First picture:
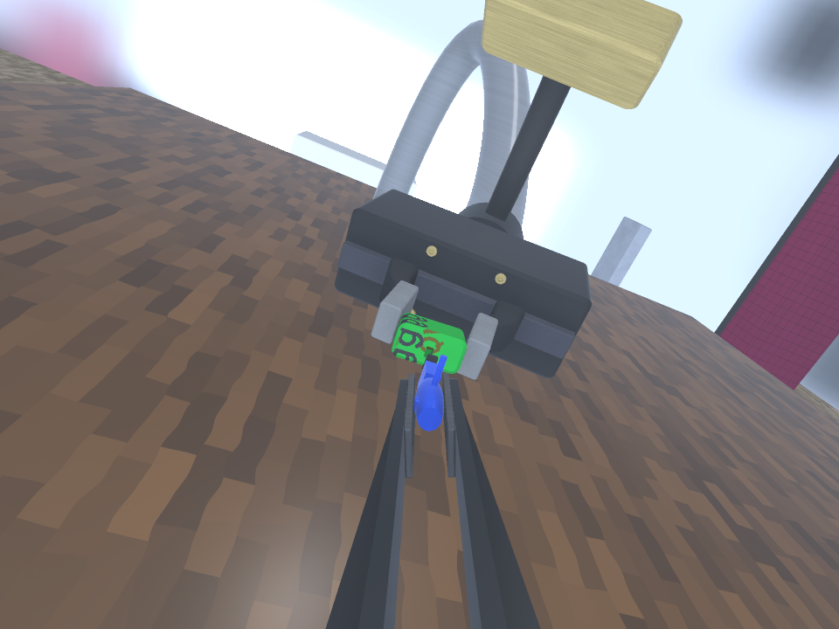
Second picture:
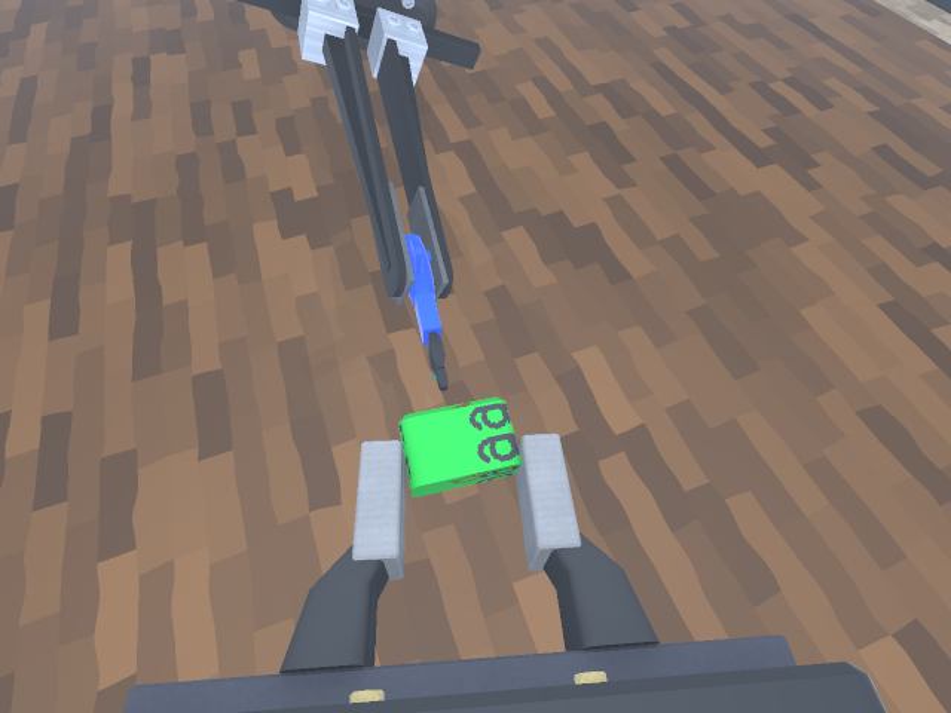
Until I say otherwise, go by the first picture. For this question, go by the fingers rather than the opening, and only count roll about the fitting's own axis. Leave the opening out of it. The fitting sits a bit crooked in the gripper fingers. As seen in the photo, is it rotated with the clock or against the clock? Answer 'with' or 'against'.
with
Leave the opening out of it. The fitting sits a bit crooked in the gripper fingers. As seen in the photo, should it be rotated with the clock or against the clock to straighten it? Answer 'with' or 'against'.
against
